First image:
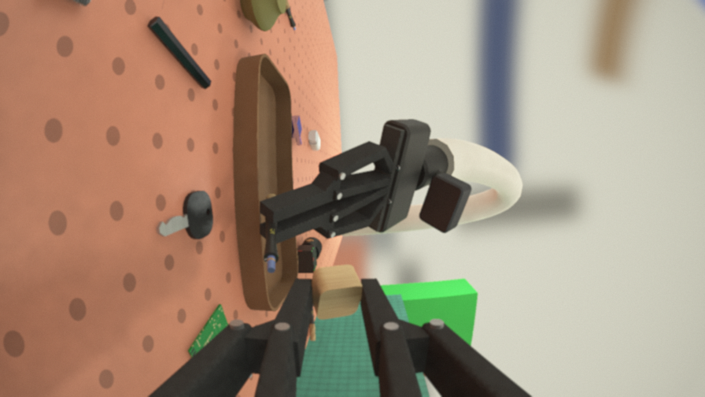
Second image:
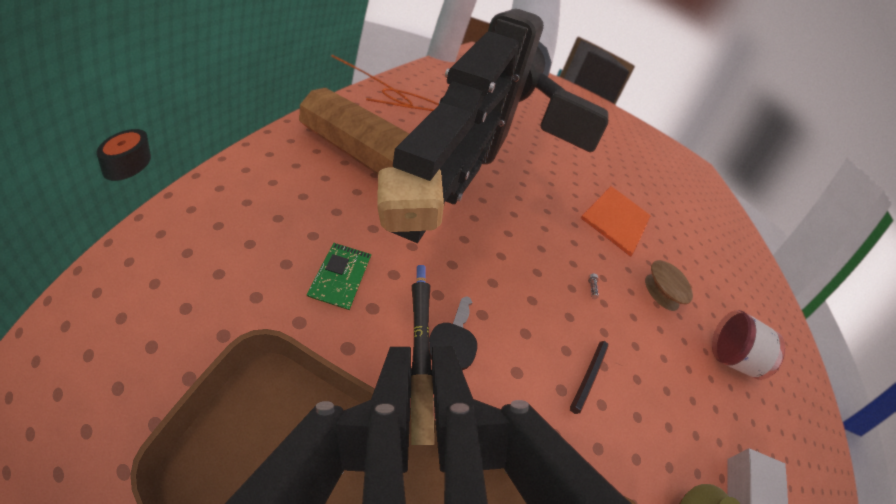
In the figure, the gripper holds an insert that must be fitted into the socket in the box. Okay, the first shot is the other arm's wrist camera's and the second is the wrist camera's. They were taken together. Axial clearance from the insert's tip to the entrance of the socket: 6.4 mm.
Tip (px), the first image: (271,270)
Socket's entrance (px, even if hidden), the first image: (336,278)
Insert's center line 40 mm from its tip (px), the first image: (271,224)
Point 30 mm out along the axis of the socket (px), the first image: (322,241)
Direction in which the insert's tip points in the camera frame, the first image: [0.23, 0.48, -0.85]
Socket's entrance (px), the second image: (410,215)
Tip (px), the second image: (421,266)
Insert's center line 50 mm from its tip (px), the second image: (421,384)
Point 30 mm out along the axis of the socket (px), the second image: (413,297)
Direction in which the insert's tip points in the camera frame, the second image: [-0.04, -0.86, 0.51]
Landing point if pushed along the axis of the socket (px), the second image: (420,253)
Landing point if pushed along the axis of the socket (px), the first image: (272,279)
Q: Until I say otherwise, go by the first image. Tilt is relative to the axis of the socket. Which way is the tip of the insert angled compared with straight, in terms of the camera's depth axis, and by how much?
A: Toward the camera, 5°
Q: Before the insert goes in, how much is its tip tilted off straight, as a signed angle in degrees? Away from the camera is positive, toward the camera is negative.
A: -5°
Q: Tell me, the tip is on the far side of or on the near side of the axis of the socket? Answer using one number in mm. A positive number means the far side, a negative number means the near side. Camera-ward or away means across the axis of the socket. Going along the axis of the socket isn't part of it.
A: -12
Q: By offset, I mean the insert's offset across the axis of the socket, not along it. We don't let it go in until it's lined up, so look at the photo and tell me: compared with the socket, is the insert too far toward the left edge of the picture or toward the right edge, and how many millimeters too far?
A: Toward the left edge, 31 mm
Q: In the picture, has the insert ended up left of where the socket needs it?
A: Yes
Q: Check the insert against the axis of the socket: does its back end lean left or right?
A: Right
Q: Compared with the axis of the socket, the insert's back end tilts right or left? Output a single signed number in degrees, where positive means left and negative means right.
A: -5
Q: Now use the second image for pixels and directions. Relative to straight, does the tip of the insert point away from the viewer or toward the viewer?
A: away
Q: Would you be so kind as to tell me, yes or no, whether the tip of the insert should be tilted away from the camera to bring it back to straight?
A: No
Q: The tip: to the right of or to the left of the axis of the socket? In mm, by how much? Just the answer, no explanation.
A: Right, 3 mm
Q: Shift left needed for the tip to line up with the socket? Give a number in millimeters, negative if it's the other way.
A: +3
